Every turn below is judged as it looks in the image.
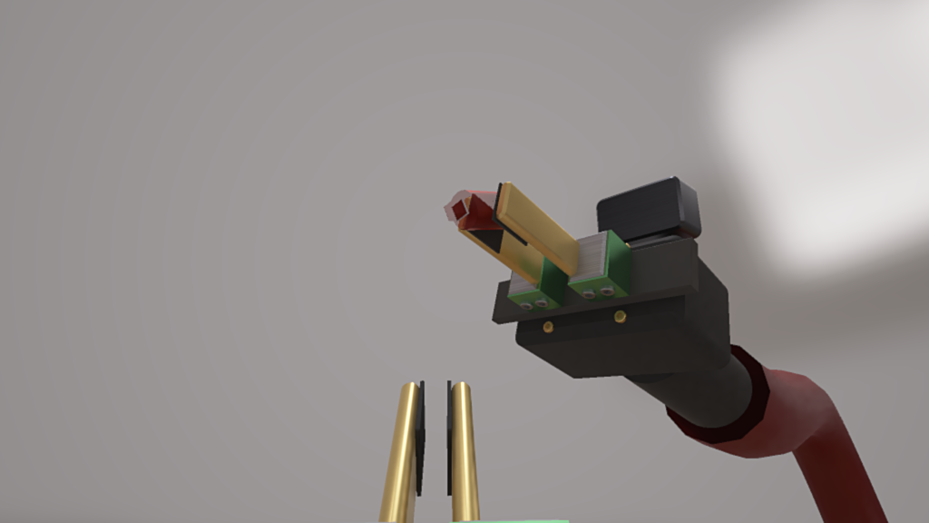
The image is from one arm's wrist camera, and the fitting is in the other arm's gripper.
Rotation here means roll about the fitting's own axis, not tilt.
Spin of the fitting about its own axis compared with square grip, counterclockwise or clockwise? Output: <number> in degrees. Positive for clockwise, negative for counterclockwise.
-14

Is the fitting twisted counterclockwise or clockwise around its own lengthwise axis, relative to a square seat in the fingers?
counterclockwise

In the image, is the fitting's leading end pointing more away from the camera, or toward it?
toward
